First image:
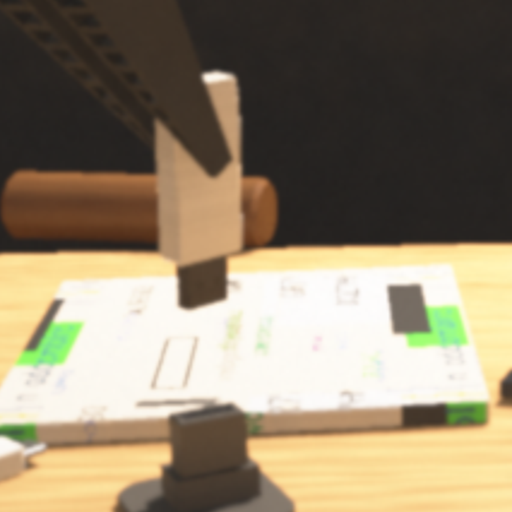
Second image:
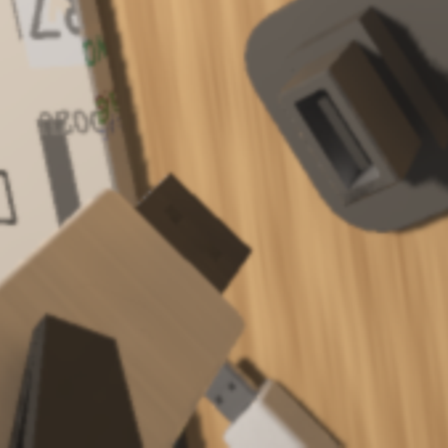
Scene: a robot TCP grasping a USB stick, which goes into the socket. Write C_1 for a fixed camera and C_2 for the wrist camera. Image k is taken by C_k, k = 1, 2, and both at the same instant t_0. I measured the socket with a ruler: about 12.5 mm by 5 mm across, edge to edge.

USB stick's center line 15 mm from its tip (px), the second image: (145, 288)
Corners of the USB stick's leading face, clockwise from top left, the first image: (176, 308), (217, 296), (229, 300), (188, 312)
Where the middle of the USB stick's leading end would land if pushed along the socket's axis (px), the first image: (208, 398)
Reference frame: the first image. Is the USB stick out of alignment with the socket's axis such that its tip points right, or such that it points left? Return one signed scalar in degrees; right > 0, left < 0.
-1.2
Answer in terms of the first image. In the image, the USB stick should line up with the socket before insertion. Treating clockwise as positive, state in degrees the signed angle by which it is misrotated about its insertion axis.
-20.0°
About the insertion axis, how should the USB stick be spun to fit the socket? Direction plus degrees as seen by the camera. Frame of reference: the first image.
CW 20.0°
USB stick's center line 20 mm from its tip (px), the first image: (200, 221)
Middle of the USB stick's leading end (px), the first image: (203, 304)
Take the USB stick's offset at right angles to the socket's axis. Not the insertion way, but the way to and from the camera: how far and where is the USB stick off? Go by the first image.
9.0 mm too far from the camera
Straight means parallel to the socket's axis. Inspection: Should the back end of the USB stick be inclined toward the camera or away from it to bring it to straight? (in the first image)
The back end should be inclined 1.9° away from the camera.
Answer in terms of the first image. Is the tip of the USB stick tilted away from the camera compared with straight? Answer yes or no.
yes
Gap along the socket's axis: 23.1 mm
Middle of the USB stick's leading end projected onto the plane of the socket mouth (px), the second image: (269, 143)
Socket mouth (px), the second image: (336, 138)
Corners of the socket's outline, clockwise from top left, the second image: (292, 102), (324, 86), (381, 176), (347, 191)
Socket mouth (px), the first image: (207, 411)
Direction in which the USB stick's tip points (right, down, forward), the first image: [-0.01, 0.98, 0.22]
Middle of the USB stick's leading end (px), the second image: (201, 222)
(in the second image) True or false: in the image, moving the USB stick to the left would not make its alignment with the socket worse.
False
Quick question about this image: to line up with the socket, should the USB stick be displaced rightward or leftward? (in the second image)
It should be displaced rightward.
